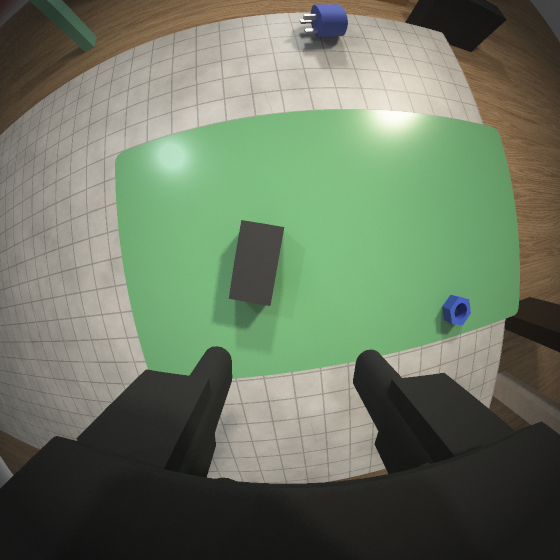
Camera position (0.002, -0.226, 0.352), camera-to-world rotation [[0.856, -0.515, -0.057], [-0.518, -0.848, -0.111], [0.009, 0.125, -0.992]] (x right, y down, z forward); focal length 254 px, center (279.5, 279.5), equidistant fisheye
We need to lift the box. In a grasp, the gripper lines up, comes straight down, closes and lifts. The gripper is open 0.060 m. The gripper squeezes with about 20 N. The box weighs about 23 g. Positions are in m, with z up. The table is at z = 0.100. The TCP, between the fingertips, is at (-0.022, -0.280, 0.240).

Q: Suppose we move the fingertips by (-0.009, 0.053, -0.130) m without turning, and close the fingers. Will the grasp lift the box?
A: Yes
